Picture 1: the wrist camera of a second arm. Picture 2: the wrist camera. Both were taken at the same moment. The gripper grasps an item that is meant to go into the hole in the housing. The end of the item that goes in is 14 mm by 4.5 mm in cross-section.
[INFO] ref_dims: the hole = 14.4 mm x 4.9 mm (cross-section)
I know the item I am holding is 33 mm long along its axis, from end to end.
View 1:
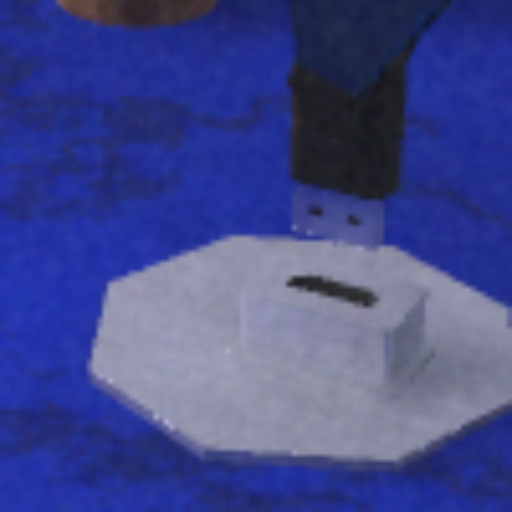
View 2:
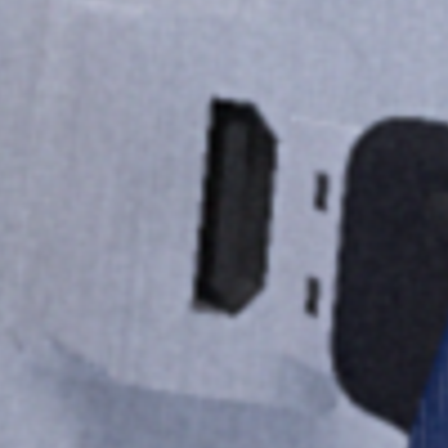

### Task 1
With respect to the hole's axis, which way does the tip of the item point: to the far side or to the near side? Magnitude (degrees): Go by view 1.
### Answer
0.0°
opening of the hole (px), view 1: (335, 289)
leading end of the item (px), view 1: (339, 234)
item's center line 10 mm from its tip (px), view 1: (343, 175)
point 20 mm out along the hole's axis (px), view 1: (343, 172)
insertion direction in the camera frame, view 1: [-0.01, 0.91, 0.42]
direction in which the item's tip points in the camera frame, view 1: [-0.01, 0.91, 0.42]
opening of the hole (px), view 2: (236, 208)
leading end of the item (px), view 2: (315, 235)
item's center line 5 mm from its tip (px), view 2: (362, 252)
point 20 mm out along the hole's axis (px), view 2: (420, 272)
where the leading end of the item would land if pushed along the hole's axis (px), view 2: (236, 208)
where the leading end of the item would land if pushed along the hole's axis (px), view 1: (335, 289)
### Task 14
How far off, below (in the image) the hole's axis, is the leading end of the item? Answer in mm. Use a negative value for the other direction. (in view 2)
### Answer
0
